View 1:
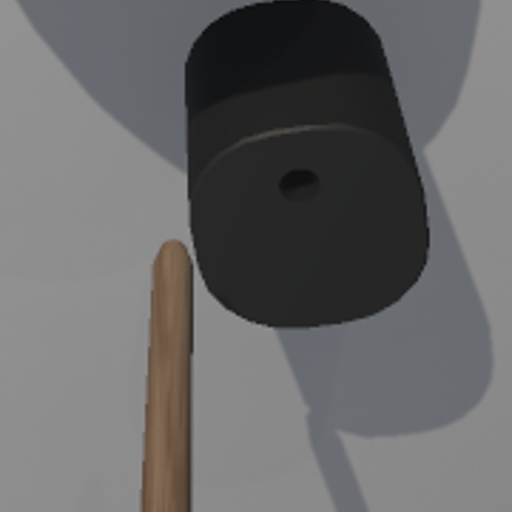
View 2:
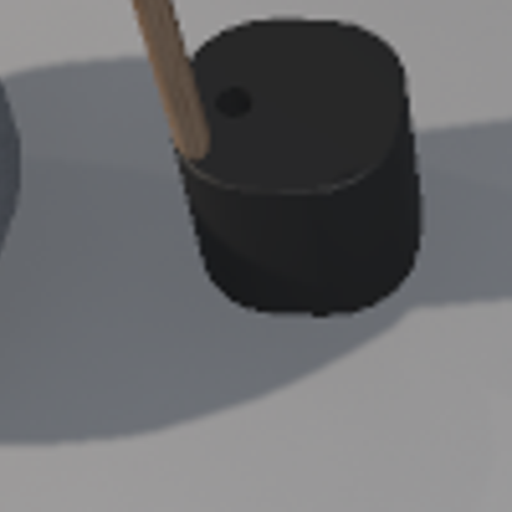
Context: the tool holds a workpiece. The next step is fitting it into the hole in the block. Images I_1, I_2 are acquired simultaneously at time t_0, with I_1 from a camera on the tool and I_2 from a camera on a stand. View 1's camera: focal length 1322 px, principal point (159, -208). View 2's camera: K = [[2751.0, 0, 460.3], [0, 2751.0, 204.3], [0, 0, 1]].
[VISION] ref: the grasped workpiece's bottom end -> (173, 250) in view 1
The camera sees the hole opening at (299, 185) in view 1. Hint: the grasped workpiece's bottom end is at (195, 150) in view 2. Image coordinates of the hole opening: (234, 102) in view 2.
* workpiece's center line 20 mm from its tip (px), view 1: (169, 389)
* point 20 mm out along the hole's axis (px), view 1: (318, 310)
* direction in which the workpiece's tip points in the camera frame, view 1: [0.03, -0.36, 0.93]
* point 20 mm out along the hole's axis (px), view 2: (213, 3)
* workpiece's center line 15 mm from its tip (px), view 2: (174, 77)
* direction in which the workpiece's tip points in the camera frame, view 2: [0.09, 0.56, 0.82]
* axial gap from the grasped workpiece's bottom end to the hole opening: 9.7 mm
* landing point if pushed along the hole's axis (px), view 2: (206, 195)
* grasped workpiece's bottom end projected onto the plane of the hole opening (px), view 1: (172, 193)

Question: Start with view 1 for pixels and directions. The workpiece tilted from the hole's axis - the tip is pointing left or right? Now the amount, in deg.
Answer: 1.6 degrees right

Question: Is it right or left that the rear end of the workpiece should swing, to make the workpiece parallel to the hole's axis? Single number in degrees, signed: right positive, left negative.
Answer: 1.6
